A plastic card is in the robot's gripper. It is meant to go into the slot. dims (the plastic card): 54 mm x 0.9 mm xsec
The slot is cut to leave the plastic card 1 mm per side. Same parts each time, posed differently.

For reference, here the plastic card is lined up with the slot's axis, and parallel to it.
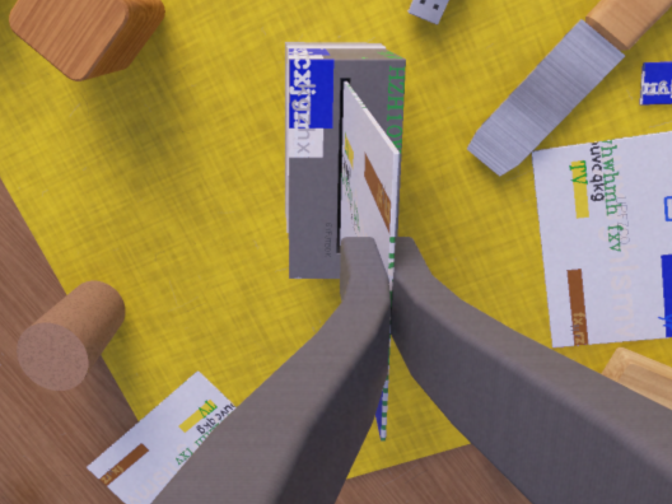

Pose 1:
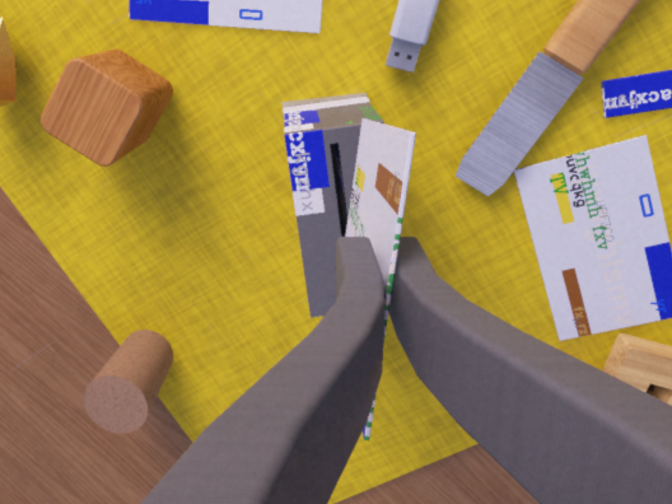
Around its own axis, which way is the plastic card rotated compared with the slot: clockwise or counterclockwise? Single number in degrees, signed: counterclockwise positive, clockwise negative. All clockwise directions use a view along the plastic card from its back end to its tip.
-15.4

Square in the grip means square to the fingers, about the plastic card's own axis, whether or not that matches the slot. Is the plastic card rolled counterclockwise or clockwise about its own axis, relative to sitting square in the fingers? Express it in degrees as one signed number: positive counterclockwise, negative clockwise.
-7.6

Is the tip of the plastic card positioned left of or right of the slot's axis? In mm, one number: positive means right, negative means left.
+4

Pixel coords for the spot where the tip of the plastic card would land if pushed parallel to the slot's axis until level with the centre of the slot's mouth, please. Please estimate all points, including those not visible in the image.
[343, 181]

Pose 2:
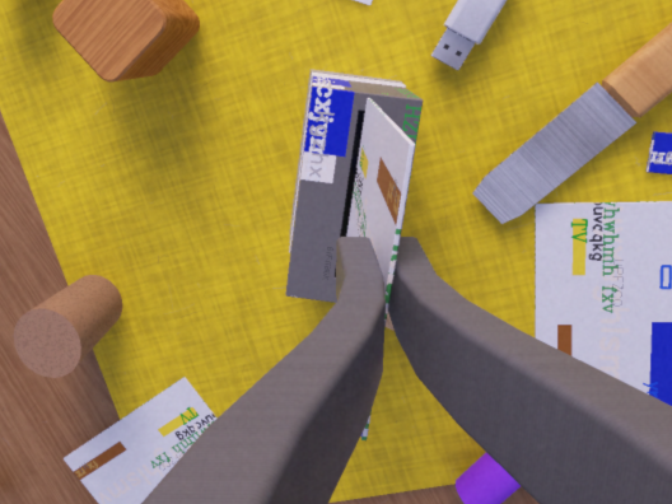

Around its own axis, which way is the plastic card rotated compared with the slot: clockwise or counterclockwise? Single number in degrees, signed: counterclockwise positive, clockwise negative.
-0.2

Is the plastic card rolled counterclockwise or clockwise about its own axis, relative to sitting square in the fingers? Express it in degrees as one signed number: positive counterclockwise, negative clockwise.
-7.1

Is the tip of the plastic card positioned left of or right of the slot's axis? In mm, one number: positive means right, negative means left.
+2

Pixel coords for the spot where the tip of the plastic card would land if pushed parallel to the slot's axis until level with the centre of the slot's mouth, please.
[354, 179]

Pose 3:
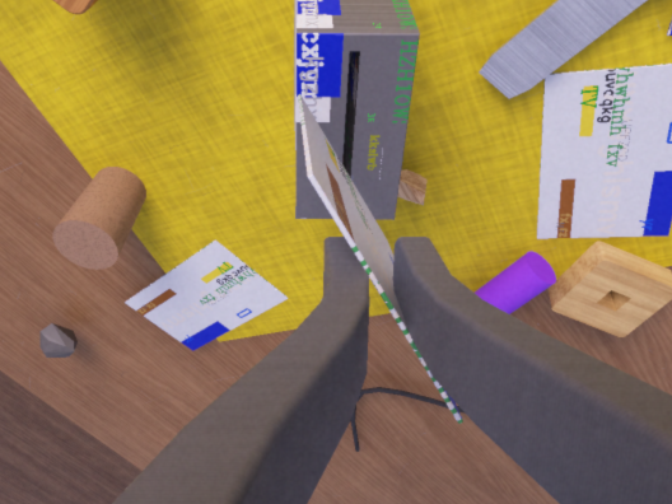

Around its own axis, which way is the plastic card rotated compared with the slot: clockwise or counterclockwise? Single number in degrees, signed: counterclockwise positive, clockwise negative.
+30.8

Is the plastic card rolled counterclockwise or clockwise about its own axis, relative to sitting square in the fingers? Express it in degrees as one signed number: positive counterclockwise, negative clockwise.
+30.8

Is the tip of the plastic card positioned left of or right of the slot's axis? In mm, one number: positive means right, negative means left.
-3

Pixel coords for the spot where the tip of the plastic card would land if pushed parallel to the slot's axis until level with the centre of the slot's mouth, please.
[342, 151]

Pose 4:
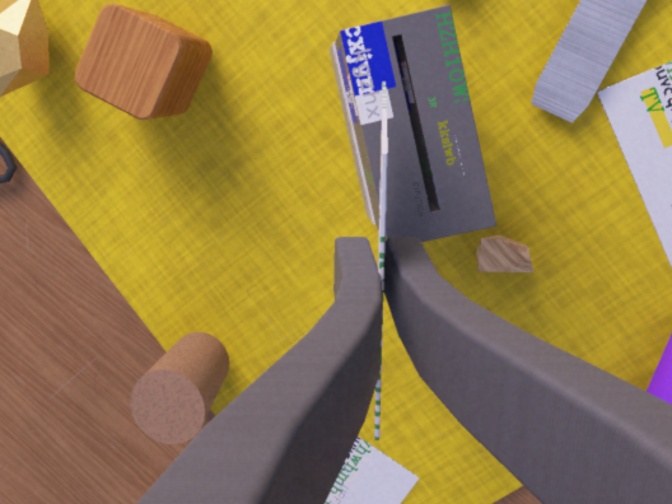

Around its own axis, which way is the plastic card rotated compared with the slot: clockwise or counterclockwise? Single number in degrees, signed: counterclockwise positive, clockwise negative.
-13.3

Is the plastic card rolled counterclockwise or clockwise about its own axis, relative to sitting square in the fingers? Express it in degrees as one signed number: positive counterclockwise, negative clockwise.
+0.7

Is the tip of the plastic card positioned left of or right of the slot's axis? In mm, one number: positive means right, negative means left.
-11

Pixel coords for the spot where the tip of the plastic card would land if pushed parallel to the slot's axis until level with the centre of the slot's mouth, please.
[380, 168]

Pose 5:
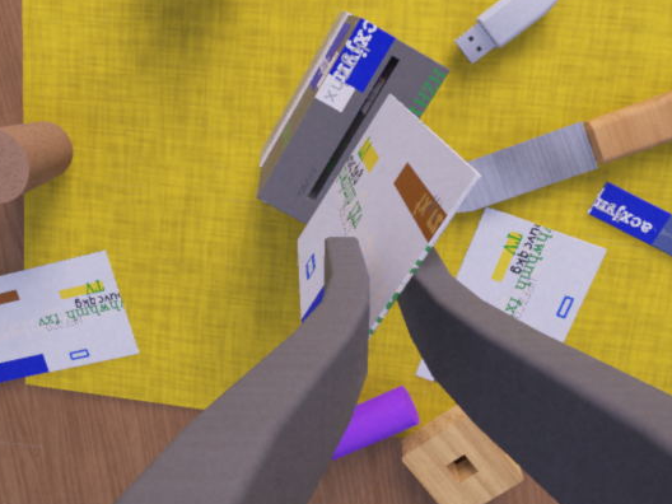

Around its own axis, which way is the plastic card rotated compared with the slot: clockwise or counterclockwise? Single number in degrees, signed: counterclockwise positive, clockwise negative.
-0.8

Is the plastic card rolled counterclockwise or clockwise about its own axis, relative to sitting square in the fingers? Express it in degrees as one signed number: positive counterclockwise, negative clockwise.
-30.2

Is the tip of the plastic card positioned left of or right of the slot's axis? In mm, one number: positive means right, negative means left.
-5

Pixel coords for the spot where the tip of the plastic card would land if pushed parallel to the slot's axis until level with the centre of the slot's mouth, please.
[337, 152]

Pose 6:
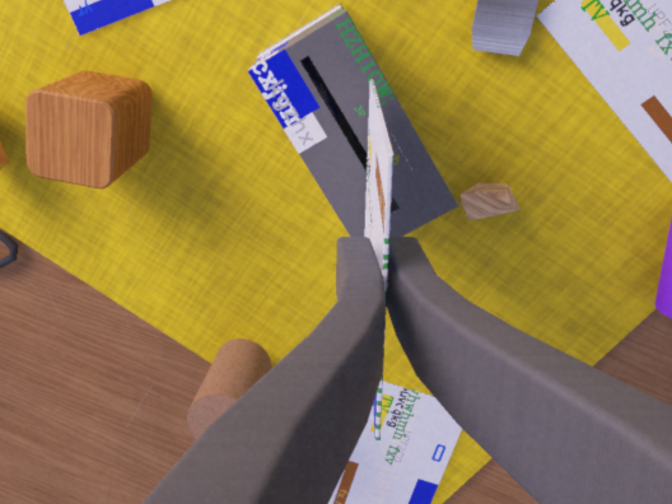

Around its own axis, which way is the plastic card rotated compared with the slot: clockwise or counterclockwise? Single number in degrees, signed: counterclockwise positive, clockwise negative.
-31.4

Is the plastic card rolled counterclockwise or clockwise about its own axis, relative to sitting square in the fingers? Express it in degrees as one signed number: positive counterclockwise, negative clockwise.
0.0

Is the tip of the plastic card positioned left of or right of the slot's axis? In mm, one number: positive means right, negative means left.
+5

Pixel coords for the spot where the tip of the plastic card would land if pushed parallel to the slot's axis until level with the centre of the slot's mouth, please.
[367, 164]

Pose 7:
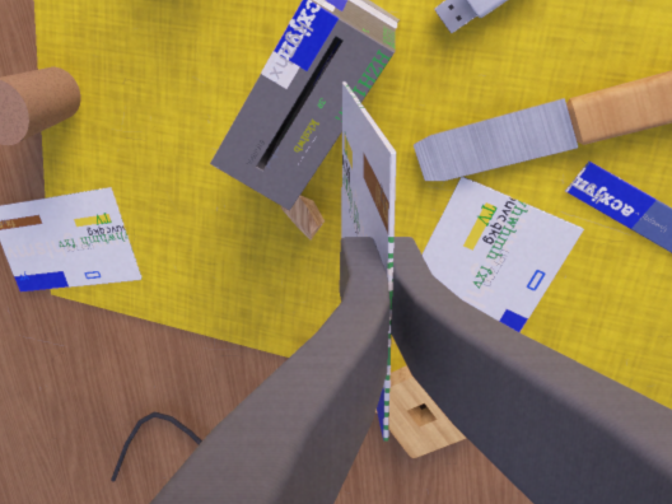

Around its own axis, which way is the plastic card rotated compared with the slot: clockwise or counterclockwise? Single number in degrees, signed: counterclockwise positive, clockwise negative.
+31.2

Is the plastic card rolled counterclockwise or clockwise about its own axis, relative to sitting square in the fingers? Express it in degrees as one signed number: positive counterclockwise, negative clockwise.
+1.0

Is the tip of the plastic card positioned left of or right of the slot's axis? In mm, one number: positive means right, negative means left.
+21

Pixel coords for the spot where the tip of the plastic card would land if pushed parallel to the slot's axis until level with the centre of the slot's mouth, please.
[349, 137]
